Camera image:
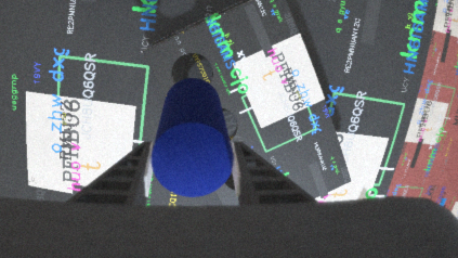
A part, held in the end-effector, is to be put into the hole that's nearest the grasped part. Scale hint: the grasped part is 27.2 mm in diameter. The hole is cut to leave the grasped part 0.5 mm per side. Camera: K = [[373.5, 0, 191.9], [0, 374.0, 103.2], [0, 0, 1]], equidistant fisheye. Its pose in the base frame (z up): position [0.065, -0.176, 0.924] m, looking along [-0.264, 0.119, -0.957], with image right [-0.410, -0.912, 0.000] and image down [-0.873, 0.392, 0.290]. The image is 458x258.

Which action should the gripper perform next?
It's lined up and straight, so slide it straight in.

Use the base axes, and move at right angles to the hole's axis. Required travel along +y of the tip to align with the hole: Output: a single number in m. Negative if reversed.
+0.0001

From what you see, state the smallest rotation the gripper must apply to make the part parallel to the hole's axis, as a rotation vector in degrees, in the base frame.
[0, 0, 0]

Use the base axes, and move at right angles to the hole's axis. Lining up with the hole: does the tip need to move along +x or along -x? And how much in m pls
0.0000 m

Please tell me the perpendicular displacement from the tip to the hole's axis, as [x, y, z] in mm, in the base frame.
[0.0, 0.1, 0.0]

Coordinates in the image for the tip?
[192, 105]

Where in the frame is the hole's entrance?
[192, 73]

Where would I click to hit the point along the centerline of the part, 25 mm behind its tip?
[192, 122]

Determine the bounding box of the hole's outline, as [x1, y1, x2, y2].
[171, 53, 213, 93]

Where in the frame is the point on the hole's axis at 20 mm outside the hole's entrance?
[192, 80]

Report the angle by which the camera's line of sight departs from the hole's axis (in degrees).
12

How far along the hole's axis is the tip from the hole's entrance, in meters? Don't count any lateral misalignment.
Can't tell exactly when looking along the axis: probably 0.0690 to 0.0950 m. A side view would settle it.

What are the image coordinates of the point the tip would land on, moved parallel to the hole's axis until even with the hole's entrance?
[192, 73]
